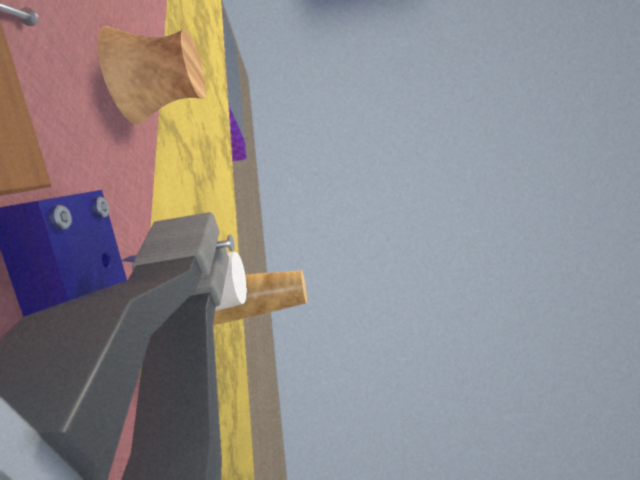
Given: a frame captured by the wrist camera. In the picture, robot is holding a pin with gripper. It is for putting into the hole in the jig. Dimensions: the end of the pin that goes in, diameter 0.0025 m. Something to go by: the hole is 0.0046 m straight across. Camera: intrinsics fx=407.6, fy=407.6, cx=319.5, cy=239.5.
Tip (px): [121, 260]
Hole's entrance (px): [106, 260]
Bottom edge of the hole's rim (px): [108, 267]
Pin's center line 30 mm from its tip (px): [211, 246]
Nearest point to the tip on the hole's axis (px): [121, 258]
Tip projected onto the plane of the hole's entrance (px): [107, 262]
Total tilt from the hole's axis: 0.2°
